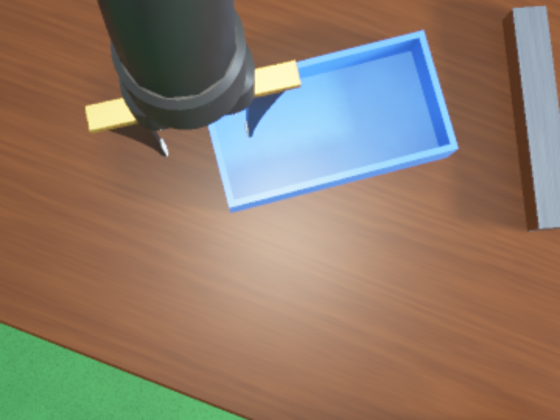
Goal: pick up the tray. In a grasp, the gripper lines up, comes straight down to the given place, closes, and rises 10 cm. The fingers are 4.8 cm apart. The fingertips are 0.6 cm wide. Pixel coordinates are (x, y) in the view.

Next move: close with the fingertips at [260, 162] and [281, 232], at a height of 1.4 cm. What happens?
It's held firmly, and lifts cleanly.
